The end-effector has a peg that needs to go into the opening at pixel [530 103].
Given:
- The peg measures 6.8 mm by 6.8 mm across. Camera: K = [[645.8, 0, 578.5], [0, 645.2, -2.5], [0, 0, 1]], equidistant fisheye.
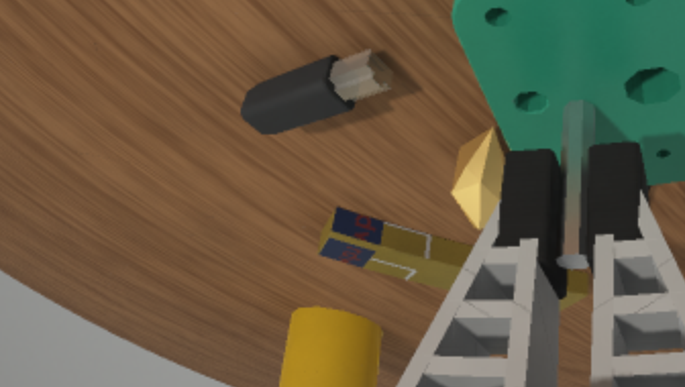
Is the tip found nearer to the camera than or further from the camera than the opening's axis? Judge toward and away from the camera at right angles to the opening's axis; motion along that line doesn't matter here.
Further
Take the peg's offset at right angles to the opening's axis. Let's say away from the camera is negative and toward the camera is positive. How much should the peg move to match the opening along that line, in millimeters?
+2.0 mm
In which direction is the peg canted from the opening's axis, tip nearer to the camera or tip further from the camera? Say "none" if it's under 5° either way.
none
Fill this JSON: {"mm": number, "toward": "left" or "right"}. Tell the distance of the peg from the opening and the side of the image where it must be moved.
{"mm": 10.8, "toward": "left"}
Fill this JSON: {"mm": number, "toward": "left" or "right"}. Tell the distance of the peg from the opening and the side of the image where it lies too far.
{"mm": 10.8, "toward": "right"}
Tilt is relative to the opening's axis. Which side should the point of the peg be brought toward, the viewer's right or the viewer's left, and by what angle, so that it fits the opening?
The viewer's left, 3°
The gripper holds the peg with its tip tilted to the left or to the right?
The tip is tilted to the right.
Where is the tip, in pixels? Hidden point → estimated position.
(579, 110)
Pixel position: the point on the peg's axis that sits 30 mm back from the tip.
(575, 228)
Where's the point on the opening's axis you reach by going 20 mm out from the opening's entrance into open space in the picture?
(528, 180)
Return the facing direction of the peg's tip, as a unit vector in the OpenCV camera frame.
[0.03, -0.66, 0.75]
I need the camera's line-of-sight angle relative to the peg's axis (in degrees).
51°
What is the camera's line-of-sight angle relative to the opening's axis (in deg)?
52°
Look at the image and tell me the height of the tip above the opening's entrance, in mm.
0.4 mm
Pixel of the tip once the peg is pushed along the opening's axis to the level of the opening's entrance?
(579, 108)
